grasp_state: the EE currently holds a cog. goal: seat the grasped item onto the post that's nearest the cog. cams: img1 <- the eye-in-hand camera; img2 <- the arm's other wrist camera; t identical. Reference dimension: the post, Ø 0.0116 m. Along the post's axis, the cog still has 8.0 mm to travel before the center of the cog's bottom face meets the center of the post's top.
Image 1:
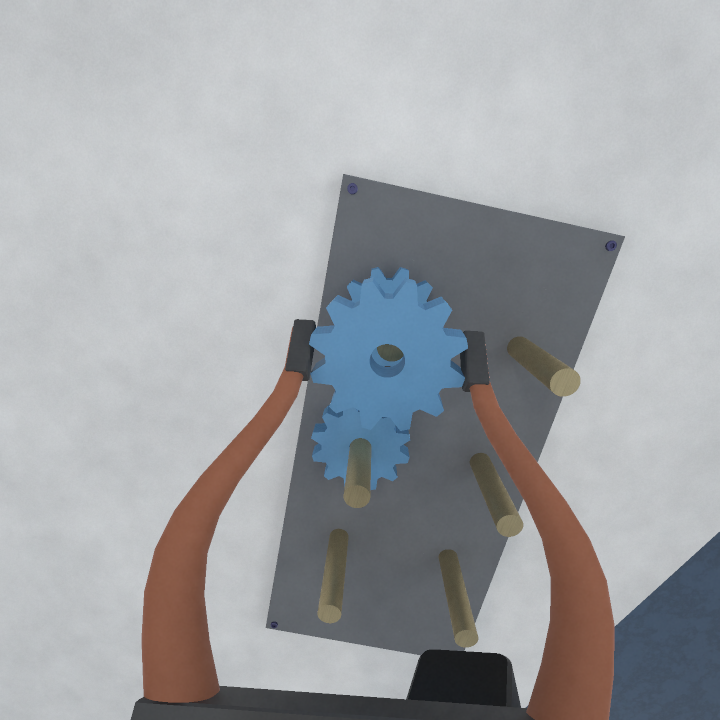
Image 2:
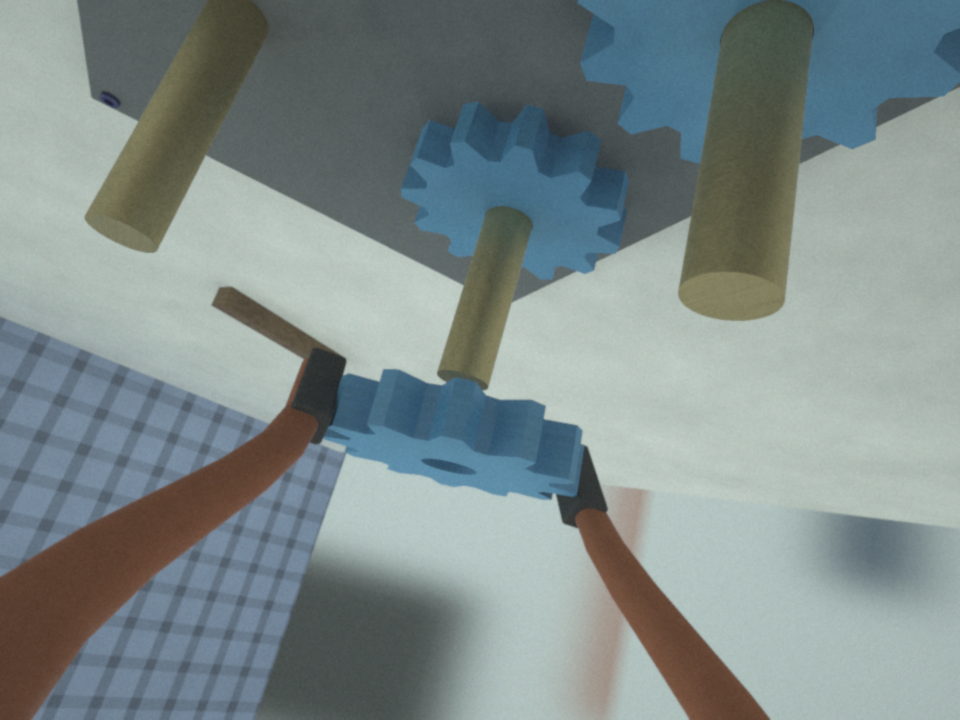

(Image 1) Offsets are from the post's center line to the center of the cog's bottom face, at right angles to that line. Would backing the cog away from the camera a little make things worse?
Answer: No
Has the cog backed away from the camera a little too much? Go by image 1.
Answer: No
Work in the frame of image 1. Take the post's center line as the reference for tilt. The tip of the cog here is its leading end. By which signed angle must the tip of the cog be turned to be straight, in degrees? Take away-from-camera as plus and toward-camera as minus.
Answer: +2°
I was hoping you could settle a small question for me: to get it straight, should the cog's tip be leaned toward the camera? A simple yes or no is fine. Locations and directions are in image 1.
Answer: No
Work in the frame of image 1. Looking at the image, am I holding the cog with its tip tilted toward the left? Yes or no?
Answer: No
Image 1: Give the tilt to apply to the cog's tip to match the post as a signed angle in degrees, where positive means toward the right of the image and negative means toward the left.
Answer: -2°
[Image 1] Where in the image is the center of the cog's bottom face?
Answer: [387, 351]
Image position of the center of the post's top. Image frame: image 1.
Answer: [392, 347]
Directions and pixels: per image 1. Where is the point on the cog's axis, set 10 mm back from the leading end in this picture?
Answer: [387, 360]
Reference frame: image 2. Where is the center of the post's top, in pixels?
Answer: [462, 380]
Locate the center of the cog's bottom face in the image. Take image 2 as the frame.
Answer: [460, 418]
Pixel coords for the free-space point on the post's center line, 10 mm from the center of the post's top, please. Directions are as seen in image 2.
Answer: [449, 424]
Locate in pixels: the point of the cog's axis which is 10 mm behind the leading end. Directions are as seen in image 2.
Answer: [449, 464]
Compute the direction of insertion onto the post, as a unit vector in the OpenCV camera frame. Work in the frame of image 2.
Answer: [0.26, -0.91, 0.33]
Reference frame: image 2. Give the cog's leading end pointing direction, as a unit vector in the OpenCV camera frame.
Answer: [0.21, -0.91, 0.35]
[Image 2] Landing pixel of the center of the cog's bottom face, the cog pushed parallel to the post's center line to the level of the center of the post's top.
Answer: [469, 384]
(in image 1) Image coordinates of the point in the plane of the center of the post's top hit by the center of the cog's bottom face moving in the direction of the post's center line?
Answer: [387, 345]
